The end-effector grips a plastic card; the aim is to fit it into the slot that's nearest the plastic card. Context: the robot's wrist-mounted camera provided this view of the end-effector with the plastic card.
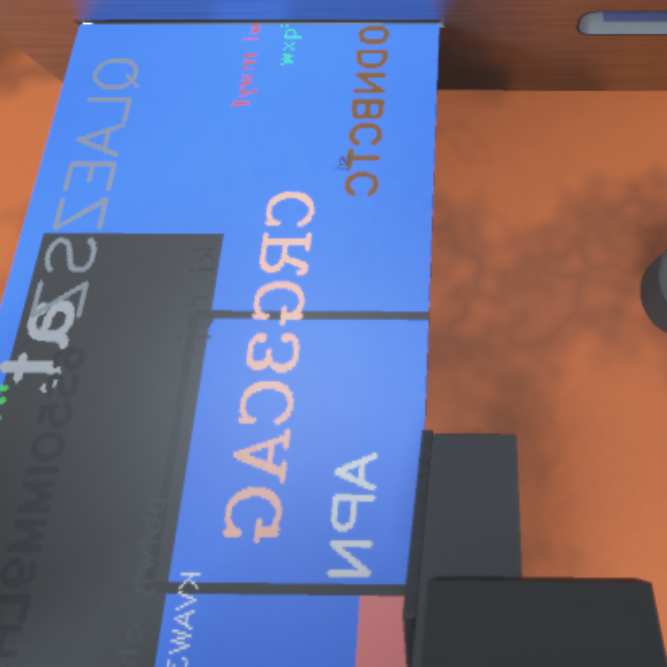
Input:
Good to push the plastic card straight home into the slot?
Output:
Yes. It's lined up and straight, so guide it straight in.

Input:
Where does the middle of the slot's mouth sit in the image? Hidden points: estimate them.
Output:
[259, 23]

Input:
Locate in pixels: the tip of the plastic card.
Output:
[259, 24]

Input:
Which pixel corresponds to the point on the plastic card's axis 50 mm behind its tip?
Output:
[202, 387]

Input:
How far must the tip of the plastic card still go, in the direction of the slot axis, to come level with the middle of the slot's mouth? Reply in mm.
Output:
0 mm

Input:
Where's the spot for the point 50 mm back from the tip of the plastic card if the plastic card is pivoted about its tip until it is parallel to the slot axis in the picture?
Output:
[202, 387]

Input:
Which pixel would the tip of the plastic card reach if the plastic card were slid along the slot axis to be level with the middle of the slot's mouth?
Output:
[259, 23]

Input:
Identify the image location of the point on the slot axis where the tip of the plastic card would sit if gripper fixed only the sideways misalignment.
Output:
[259, 24]
